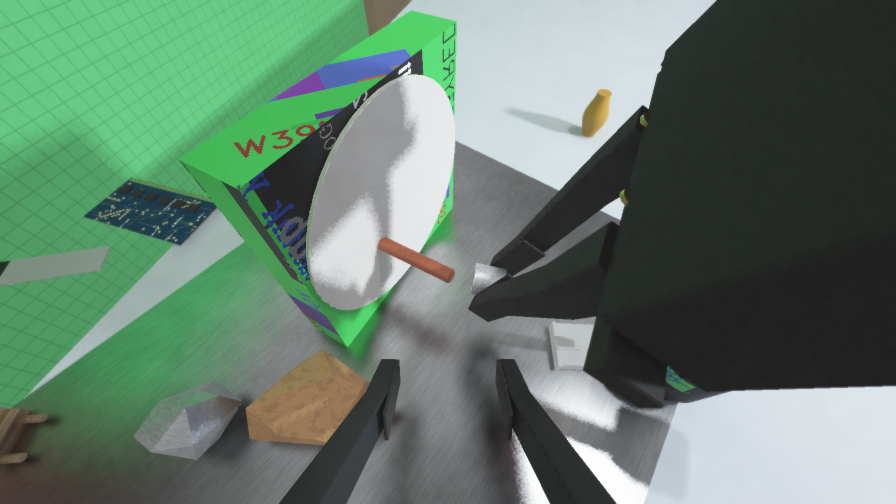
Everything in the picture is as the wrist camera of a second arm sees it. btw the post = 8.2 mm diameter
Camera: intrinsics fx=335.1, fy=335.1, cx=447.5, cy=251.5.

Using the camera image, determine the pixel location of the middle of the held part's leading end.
[472, 279]
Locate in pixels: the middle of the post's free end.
[452, 277]
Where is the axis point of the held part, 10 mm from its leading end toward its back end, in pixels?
[492, 283]
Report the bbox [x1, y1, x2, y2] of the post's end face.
[449, 271, 455, 282]
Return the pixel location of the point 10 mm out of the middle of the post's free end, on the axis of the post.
[469, 285]
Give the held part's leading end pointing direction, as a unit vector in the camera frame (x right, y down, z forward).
[-0.98, -0.21, 0.04]
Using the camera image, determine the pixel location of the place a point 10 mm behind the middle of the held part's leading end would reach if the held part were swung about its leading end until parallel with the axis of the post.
[490, 287]
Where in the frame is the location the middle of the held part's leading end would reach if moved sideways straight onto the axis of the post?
[471, 286]
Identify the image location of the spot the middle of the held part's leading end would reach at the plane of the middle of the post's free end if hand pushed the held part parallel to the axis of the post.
[453, 270]
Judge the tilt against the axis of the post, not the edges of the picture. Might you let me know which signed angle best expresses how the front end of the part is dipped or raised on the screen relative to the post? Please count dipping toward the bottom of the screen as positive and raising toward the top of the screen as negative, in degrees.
+13°
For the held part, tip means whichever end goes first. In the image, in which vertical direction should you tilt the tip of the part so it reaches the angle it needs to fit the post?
Up
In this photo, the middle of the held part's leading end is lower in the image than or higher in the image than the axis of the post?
higher
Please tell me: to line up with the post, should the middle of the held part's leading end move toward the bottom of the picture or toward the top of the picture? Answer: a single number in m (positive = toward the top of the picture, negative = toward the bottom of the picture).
-0.0035
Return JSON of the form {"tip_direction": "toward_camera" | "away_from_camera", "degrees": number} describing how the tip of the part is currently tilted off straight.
{"tip_direction": "toward_camera", "degrees": 13}
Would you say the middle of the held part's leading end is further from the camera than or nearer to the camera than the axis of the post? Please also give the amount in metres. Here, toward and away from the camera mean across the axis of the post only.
Can't tell exactly from this view: somewhere between 0.0060 m nearer and 0.0040 m further. A closer look or another angle would help.
